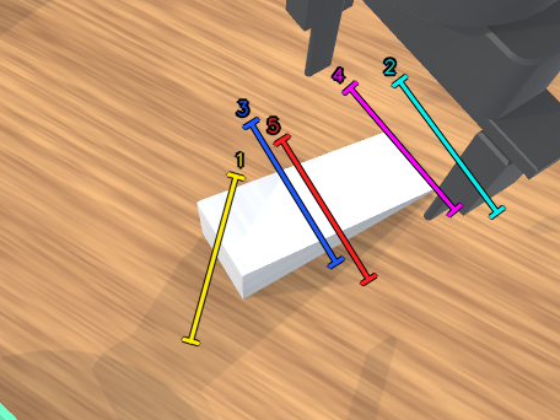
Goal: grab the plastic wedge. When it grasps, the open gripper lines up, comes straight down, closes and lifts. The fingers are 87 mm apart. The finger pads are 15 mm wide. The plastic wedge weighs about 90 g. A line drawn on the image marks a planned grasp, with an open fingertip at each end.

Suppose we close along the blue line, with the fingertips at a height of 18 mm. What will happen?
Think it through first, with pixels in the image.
Open fingertips: (251, 123) and (336, 262)
Way in: clear.
The fingers overlap it by 8 mm from their tips.
Width at the pads: 41 mm
Once gripped, the pads press on it head-on.
Weight: about 90 g
Center of mass: (294, 216), 4 mm horizontally from the middle of where it's gripped
The pads can hold that.
Answer: It's held firmly, and lifts cleanly.
